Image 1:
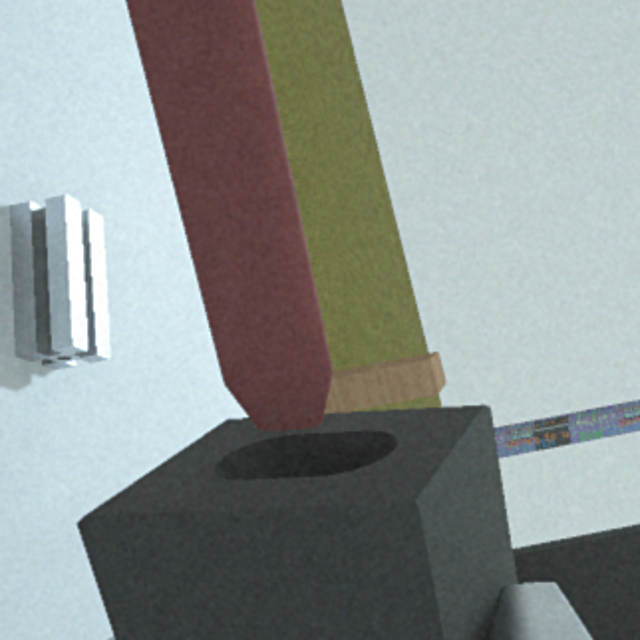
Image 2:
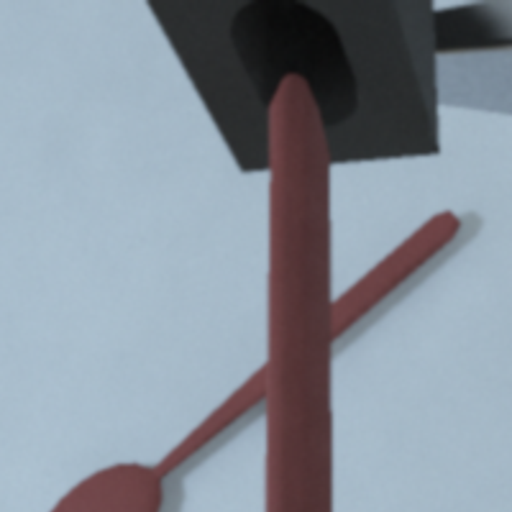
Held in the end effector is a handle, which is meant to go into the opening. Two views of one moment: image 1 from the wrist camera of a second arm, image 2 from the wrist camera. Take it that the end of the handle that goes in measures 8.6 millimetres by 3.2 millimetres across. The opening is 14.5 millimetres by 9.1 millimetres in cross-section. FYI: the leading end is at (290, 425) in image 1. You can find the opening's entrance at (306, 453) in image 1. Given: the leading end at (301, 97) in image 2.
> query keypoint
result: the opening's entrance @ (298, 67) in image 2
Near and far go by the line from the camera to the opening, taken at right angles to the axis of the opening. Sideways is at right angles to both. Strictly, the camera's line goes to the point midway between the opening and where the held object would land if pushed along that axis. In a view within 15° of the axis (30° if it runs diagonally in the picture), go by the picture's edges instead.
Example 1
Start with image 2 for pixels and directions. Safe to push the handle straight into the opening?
Yes. It's lined up and straight, so push it straight in.
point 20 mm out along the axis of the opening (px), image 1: (248, 201)
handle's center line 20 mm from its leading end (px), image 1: (229, 166)
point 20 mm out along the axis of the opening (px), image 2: (297, 259)
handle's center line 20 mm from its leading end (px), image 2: (300, 291)
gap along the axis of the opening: 3 mm
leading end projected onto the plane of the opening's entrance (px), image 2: (301, 74)
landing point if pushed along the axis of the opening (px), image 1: (297, 454)
